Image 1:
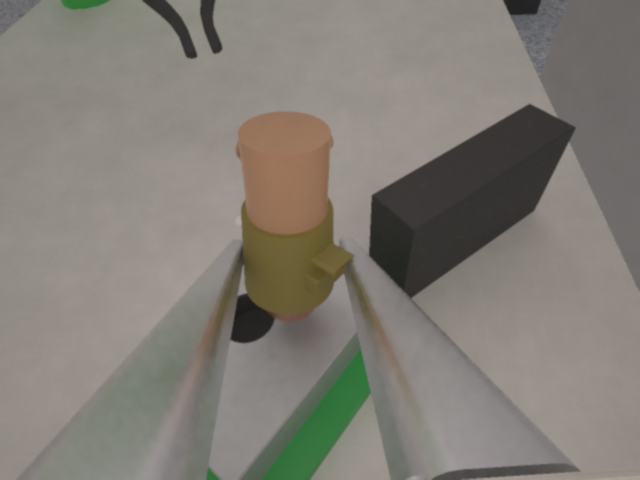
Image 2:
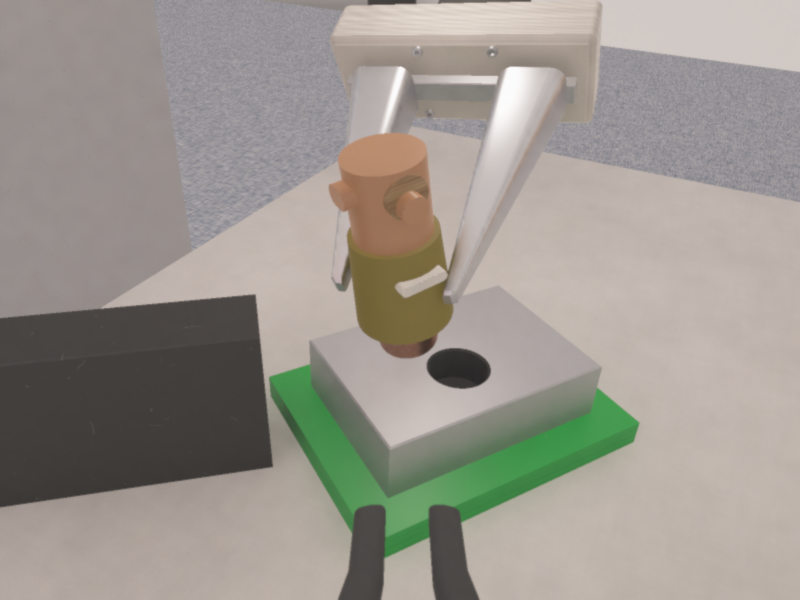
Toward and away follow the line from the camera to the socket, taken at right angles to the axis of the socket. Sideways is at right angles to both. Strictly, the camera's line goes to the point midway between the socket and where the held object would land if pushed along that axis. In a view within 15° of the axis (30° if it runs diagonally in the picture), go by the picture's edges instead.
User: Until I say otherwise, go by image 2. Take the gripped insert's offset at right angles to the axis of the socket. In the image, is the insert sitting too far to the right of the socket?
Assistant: No
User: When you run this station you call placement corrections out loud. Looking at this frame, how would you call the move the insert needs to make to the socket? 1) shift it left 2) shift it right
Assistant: 2
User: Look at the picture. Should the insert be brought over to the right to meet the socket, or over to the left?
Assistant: right
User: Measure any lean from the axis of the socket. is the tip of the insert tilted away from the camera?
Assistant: yes
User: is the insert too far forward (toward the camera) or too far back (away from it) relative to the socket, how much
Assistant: too far back, 4.3 mm
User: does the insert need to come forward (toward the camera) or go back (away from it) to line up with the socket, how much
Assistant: forward, 4.3 mm
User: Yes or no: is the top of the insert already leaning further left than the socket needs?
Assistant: yes
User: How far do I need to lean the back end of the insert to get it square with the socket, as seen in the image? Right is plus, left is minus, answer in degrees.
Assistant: 8°
